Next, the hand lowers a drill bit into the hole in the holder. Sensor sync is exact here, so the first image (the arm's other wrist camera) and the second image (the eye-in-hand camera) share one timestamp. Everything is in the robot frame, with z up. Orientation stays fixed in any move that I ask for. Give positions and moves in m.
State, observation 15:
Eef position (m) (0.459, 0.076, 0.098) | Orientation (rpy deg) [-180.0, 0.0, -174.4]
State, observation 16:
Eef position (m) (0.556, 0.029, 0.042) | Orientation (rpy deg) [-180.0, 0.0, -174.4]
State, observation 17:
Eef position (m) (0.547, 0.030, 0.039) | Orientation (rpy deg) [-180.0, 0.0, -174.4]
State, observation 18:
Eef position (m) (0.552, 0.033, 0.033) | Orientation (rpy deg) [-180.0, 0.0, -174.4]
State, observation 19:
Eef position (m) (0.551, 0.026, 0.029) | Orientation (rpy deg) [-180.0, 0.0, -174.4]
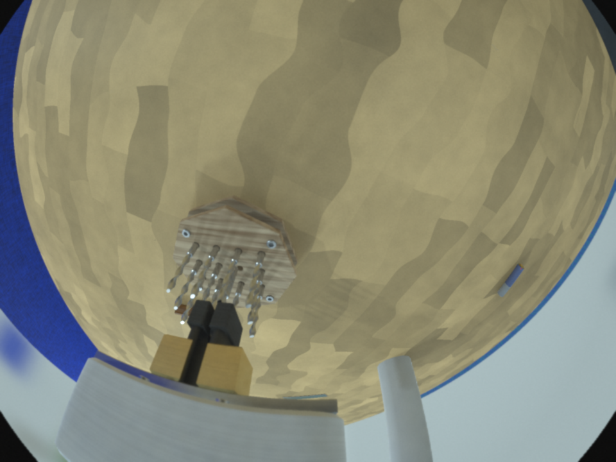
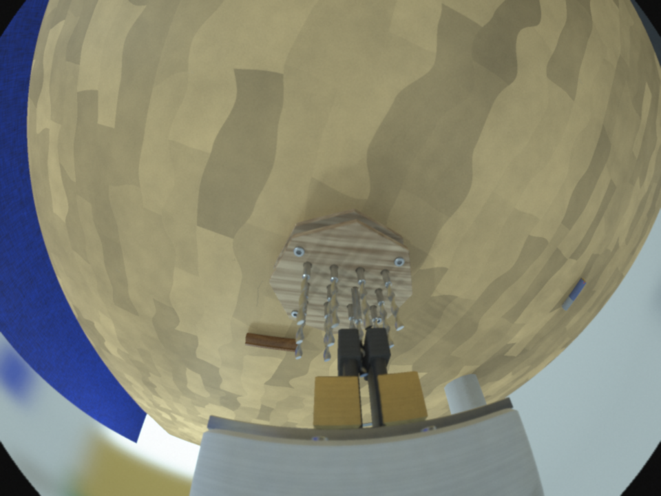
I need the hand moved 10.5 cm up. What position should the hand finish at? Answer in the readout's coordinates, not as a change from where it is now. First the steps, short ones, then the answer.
Now at (0.551, 0.026, 0.029)
Move by (0.000, 0.000, 0.105)
x: 0.551 + 0.000 = 0.551
y: 0.026 + 0.000 = 0.026
z: 0.029 + 0.105 = 0.134
So: (0.551, 0.026, 0.134)
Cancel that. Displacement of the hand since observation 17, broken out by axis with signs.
(0.004, -0.004, -0.010)
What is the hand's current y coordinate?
0.026
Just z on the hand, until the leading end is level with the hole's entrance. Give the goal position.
(0.551, 0.026, 0.024)
